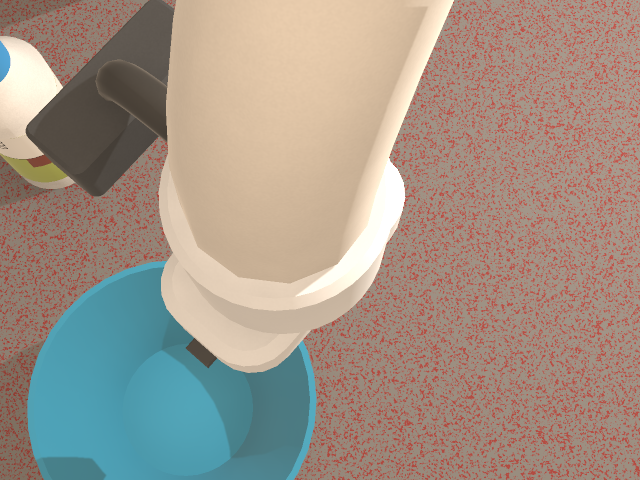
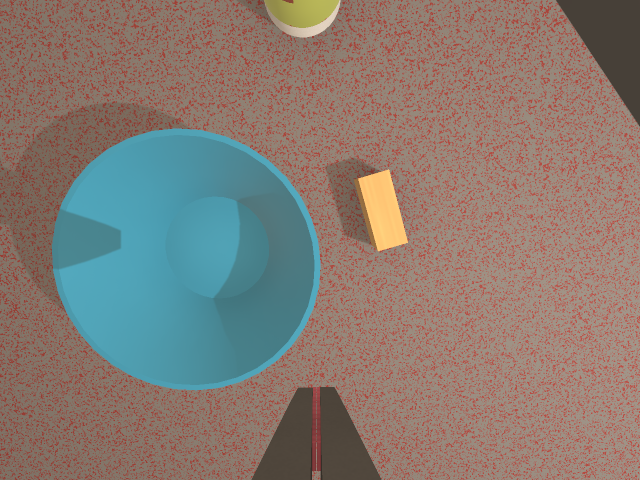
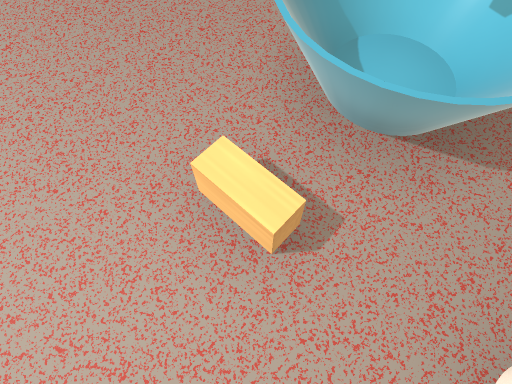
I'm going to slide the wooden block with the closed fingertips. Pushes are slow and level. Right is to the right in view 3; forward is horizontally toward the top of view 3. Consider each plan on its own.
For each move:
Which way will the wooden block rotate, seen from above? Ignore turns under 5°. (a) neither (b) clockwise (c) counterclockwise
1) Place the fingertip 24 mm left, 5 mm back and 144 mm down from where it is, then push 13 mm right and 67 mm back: c
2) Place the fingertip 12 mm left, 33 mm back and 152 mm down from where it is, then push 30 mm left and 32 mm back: c
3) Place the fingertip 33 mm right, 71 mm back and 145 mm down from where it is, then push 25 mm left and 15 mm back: b
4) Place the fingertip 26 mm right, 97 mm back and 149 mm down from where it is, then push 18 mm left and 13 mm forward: a
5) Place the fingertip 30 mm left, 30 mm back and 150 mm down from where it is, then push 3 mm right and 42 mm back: c
